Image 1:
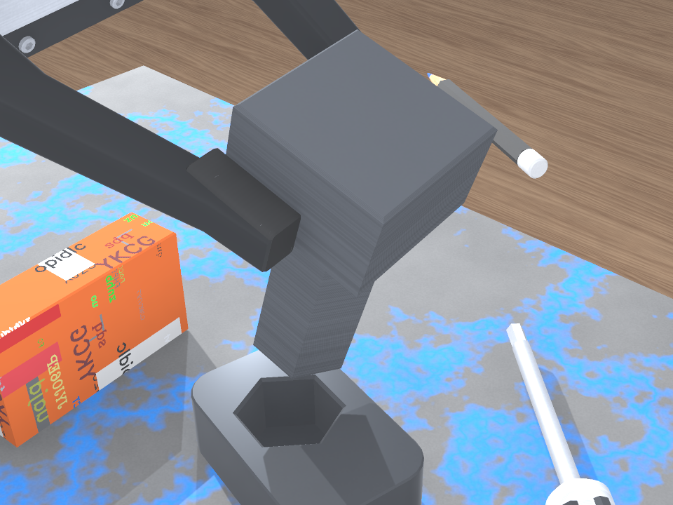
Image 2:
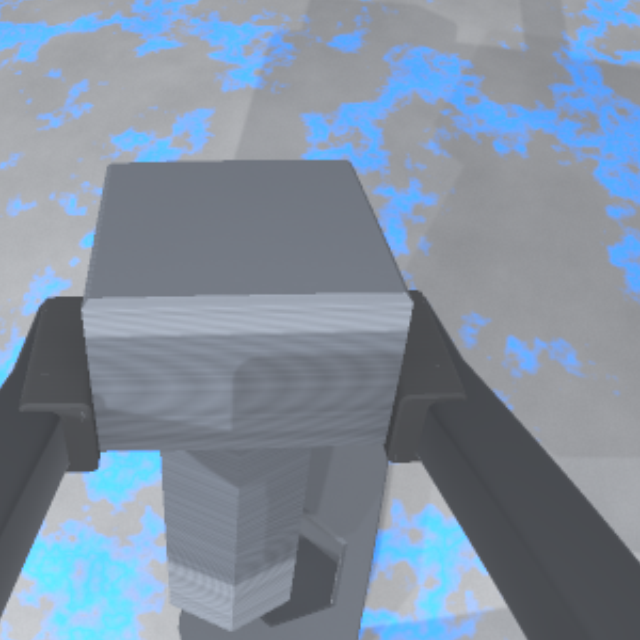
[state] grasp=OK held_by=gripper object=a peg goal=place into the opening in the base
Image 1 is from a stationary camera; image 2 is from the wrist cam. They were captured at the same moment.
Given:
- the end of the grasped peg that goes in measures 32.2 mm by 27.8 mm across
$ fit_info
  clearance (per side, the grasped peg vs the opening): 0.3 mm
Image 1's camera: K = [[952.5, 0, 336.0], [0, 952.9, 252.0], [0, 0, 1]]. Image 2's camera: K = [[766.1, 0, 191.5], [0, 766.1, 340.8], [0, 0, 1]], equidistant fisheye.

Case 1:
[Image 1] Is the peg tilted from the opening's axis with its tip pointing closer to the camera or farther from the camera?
farther

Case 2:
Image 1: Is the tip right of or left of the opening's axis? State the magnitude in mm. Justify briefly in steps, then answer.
Tip at (302, 335), opening at (289, 409)
Gap along the axis ≈ 17.1 mm
Pushed straight in, it lands at (304, 376)
Its miss has a component of 16.1 px right
Scale that way ≈ 3.18 px/mm
Offset = 16.1 / 3.18 = 5.1 mm
=> right, 5.1 mm

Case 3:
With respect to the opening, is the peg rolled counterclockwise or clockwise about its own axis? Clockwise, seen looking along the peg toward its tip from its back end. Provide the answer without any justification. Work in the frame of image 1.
counterclockwise

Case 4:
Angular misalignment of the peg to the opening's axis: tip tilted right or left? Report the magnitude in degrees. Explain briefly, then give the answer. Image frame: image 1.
Tip at (302, 335)
50 mm back along its center line: (333, 236)
If it were straight, that would be at (296, 197)
The difference has a component of 33.3 px right
At about 3.63 px/mm, that's 33.3 / 3.63 = 9.2 mm
Its back end leans asin(9.2 / 50) = 11° that way, so its tip points left
=> left, 11°

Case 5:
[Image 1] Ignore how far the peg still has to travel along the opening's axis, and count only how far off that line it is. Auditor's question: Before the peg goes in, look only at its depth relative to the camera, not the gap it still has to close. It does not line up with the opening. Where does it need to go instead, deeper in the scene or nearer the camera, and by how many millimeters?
Nearer the camera, 14.6 mm

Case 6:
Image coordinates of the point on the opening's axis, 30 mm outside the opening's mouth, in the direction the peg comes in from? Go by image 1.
(285, 333)

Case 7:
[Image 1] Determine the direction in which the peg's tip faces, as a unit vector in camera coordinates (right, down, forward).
[-0.19, 0.60, 0.77]

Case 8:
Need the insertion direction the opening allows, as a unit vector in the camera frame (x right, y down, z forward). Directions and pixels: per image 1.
[0.01, 0.82, 0.57]

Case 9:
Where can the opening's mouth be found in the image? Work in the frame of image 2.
(284, 563)

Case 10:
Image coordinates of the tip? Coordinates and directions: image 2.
(228, 574)

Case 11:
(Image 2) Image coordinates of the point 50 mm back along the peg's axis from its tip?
(233, 426)

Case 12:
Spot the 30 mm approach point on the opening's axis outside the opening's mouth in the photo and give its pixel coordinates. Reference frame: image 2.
(285, 529)

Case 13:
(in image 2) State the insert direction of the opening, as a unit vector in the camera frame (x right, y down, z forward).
[0.11, 0.52, 0.85]

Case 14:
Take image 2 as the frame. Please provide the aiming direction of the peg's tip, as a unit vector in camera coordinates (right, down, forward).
[0.01, 0.79, 0.62]

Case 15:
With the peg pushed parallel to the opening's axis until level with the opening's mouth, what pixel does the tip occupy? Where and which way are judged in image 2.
(232, 590)

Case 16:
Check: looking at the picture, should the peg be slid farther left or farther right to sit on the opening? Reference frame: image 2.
Farther right

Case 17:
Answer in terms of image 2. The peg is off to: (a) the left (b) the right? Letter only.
a
